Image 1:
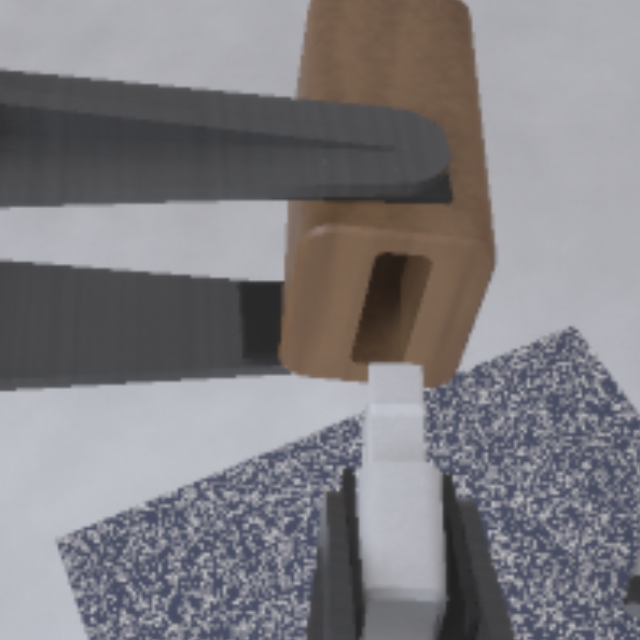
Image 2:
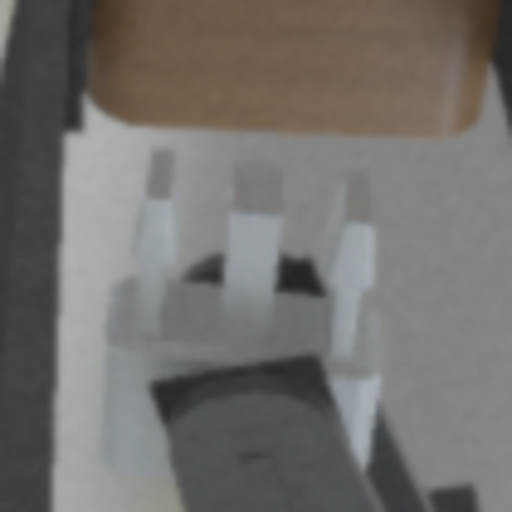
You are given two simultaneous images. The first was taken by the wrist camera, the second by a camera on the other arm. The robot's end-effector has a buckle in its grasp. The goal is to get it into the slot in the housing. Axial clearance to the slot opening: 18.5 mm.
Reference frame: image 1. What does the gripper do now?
Twist the buckle 7 degrees clockwise, as seen from its rear end. Then slide it straight in.
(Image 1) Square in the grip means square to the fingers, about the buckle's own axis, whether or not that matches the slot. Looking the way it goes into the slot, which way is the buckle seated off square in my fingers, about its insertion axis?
Counterclockwise
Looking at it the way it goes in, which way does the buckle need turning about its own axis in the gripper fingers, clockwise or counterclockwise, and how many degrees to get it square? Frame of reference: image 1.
3° clockwise
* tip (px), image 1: (390, 412)
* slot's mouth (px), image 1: (389, 313)
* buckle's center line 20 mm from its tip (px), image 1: (392, 533)
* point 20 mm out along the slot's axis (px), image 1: (392, 418)
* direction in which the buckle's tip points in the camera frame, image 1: [0.07, -0.80, 0.60]
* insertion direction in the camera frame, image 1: [0.07, -0.80, 0.60]
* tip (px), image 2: (258, 184)
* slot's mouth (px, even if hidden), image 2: (281, 24)
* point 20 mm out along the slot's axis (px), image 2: (262, 195)
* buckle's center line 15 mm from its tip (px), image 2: (246, 302)
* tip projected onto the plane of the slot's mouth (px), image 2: (275, 25)
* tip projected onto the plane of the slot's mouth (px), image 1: (387, 315)
